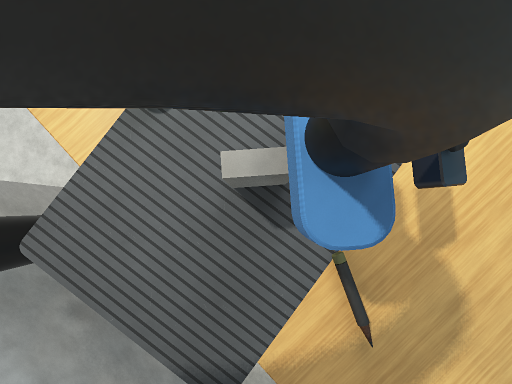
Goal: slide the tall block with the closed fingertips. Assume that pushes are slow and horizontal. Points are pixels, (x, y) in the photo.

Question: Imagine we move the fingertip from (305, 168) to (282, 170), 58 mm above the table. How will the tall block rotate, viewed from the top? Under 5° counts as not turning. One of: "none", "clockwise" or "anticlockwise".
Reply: none

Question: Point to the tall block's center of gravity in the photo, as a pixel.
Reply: (259, 171)
